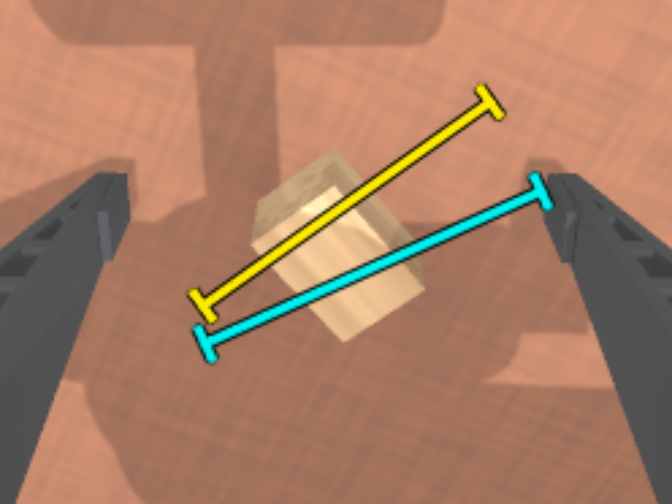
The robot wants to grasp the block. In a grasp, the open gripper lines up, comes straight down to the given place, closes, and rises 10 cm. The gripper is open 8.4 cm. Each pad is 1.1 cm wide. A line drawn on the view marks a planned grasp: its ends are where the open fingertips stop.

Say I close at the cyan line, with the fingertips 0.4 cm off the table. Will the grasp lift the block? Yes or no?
Yes
